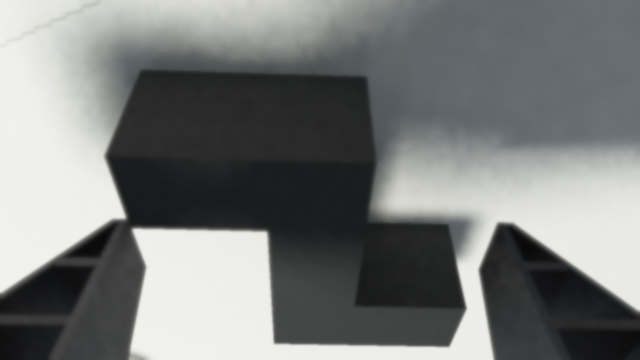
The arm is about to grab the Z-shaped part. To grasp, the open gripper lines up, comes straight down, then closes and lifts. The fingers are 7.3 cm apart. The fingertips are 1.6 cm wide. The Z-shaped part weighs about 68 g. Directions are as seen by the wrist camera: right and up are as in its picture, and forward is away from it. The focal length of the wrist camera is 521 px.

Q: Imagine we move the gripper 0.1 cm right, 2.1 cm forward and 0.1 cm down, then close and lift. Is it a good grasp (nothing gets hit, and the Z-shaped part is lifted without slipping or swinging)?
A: Yes.
